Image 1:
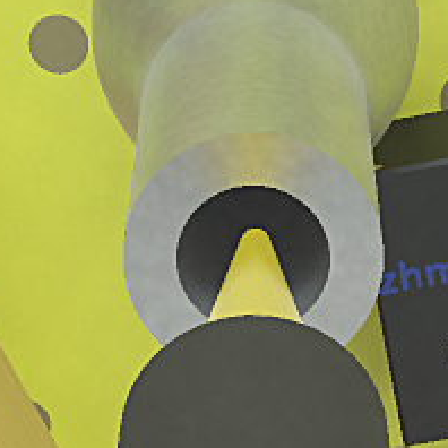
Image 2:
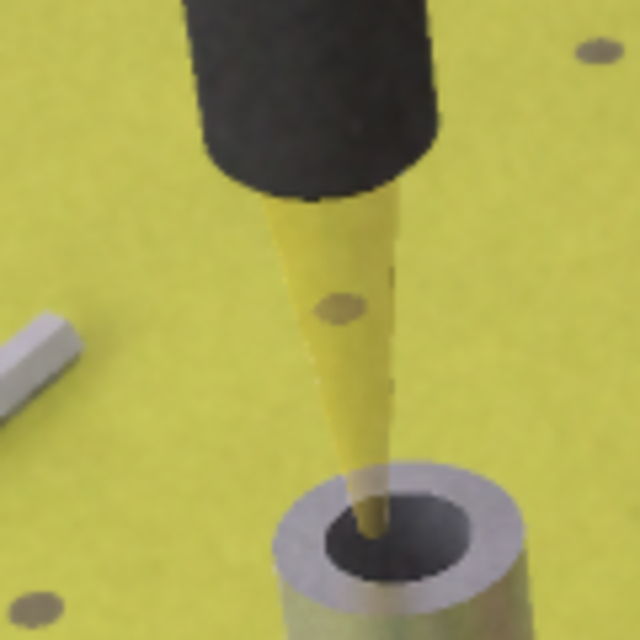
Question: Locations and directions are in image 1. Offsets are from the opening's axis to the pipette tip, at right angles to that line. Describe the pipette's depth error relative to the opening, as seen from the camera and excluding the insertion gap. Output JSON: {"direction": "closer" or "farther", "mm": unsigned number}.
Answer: {"direction": "closer", "mm": 1.4}
